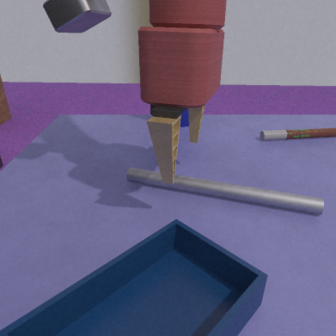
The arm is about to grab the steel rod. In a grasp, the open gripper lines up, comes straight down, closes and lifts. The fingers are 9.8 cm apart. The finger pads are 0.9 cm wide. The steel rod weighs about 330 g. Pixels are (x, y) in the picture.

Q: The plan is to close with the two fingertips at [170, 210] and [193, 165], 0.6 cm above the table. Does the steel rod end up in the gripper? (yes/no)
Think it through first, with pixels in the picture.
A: Way in: clear.
The fingers overlap it by 1.0 cm from their tips.
Width at the pads: 1.6 cm
Once gripped, the pads press on it head-on.
Weight: about 330 g
Center of mass: [218, 189], 3.8 cm horizontally from the middle of where it's gripped
The pads can hold that.
Answer: yes
